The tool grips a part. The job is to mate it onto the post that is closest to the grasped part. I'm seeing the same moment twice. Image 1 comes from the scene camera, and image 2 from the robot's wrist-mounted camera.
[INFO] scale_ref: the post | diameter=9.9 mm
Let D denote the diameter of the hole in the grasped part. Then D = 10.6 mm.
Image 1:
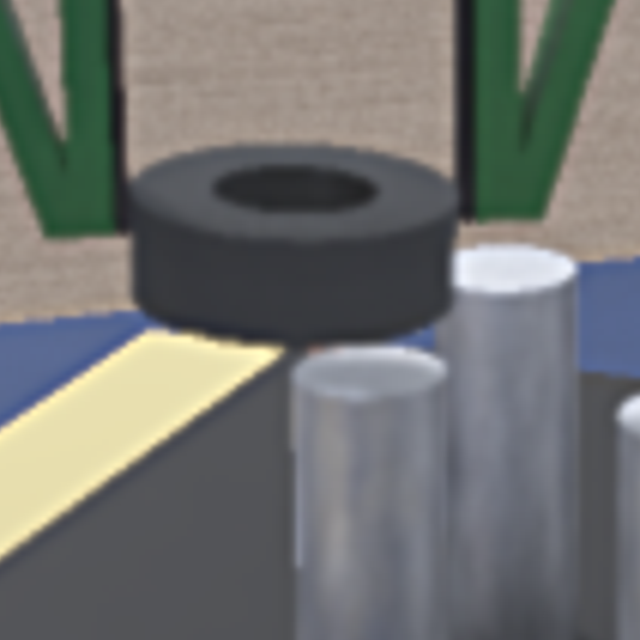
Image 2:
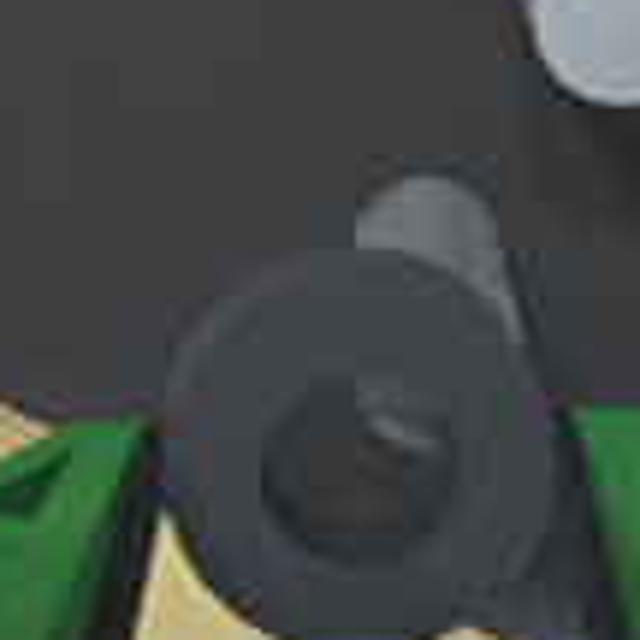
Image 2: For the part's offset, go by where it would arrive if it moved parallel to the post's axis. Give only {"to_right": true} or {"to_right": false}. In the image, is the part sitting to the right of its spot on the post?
{"to_right": false}
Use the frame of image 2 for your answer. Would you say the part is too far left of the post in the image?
Yes
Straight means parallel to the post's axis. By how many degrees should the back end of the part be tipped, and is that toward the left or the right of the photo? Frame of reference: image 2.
3°, toward the left.
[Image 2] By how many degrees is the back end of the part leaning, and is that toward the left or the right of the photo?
3°, toward the right.
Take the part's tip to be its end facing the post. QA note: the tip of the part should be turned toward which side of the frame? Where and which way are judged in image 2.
Right
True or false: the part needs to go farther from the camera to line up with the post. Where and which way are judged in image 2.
False
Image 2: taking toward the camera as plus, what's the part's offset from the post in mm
-1 mm
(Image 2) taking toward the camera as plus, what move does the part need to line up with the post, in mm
+1 mm
